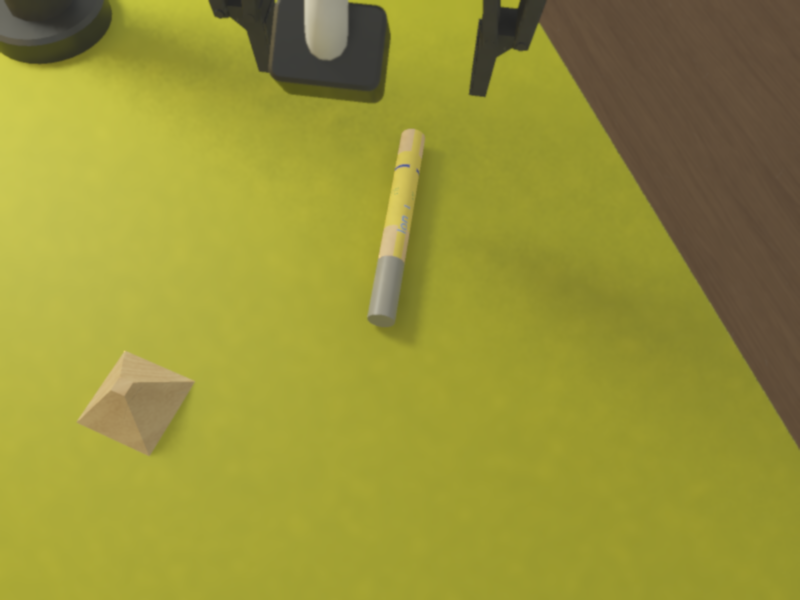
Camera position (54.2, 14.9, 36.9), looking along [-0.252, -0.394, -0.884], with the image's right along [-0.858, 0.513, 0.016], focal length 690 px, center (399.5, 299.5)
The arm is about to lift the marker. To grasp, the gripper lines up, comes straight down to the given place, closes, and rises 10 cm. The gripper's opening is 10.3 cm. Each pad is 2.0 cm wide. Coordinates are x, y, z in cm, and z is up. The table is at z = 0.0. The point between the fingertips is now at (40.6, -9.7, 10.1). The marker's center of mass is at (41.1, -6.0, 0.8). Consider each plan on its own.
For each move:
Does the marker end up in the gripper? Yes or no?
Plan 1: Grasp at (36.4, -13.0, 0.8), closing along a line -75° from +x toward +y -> No
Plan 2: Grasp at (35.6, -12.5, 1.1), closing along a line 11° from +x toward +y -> No
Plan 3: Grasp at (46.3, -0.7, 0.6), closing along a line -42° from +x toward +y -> Yes
